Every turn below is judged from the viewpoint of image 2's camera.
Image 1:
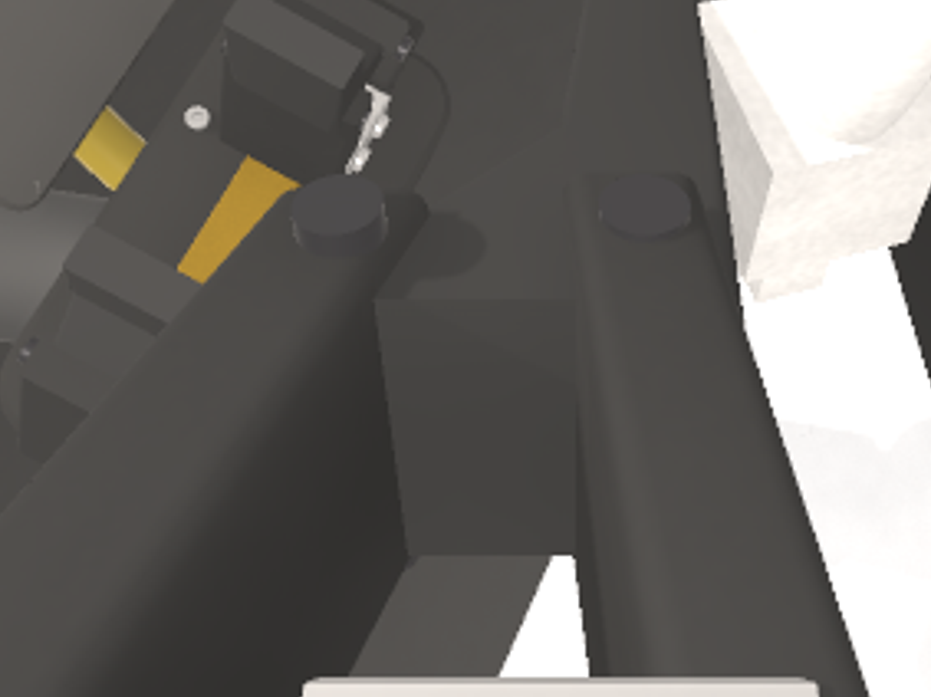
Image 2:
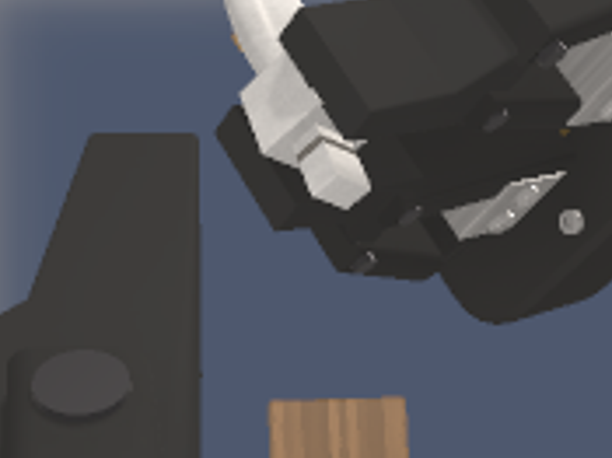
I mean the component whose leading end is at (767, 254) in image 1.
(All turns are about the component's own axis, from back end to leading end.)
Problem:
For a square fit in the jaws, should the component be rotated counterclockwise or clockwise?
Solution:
counterclockwise
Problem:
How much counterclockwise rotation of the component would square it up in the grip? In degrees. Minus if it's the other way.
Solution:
16
